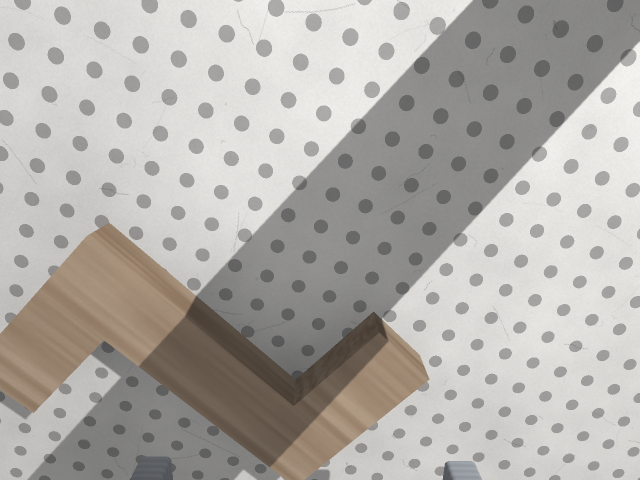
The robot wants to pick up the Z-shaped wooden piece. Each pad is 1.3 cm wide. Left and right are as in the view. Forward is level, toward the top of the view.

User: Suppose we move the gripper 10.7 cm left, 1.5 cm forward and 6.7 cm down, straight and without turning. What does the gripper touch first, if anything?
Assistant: The Z-shaped wooden piece

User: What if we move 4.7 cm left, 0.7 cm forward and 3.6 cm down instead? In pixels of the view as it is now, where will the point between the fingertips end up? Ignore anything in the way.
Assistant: (190, 389)

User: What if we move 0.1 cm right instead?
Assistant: (311, 477)
